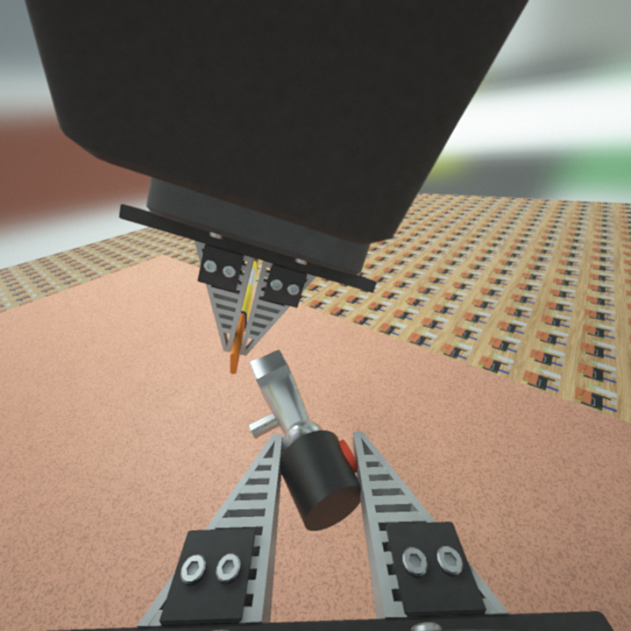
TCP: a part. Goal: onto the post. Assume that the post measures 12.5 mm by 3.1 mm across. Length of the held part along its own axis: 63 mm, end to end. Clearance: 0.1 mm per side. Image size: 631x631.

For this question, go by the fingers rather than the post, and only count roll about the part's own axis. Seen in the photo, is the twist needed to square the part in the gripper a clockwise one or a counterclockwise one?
It's a clockwise twist.
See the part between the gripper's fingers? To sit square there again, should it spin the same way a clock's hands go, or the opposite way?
It should spin the same way as a clock's hands, by 10°.
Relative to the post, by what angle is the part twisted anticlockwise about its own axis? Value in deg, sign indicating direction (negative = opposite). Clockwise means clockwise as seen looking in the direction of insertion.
21
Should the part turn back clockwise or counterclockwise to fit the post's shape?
clockwise
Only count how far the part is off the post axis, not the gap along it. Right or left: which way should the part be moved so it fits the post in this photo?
left
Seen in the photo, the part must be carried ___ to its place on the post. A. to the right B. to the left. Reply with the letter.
B
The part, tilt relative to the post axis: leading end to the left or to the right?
left
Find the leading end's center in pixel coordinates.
[271, 372]
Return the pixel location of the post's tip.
[233, 364]
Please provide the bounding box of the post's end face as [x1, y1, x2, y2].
[229, 353, 236, 374]
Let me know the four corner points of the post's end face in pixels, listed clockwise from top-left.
[230, 353], [236, 354], [236, 374], [229, 374]
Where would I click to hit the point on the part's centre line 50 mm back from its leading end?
[317, 470]
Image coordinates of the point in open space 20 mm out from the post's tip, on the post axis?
[226, 396]
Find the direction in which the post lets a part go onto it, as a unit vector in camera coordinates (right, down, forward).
[-0.11, -0.52, 0.85]
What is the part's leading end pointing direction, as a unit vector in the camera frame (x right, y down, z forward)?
[-0.42, -0.53, 0.74]
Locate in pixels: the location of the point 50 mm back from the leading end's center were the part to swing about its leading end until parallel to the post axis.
[268, 478]
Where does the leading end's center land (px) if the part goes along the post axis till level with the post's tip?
[272, 367]
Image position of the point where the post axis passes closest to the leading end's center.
[232, 369]
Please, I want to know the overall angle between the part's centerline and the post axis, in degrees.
19°
